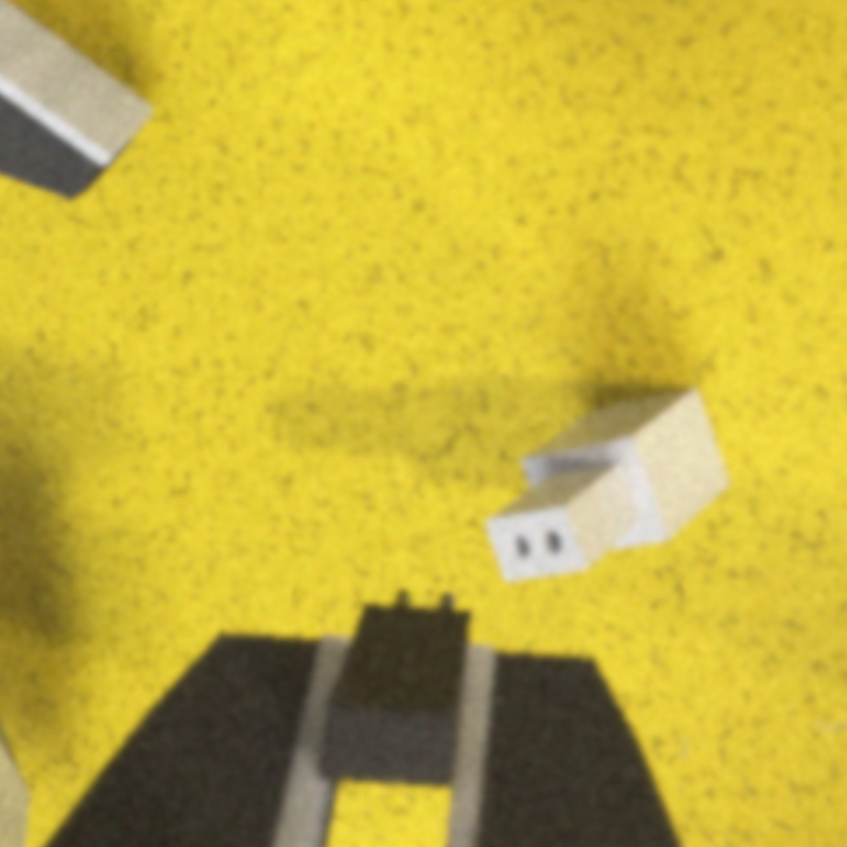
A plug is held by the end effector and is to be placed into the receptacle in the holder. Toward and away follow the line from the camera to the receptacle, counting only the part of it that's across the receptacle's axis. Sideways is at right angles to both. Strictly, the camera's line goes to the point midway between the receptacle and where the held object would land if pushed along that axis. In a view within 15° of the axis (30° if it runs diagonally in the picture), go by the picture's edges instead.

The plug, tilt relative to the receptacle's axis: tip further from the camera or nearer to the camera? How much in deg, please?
33 deg further

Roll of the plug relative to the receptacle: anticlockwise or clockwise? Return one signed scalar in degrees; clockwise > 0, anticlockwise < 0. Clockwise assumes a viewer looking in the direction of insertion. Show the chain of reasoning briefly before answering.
Across its tip, its midline runs from [394, 596] to [455, 601]
Matched to the receptacle, that would run from [396, 609] to [454, 588]
So it's rolled about 23° clockwise
So: +23

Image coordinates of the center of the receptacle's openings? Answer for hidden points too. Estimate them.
[534, 544]

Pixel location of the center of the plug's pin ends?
[425, 598]

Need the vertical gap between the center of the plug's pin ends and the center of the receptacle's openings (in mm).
14.2

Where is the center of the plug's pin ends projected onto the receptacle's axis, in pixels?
[436, 622]

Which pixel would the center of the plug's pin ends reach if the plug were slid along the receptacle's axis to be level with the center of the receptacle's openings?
[524, 523]
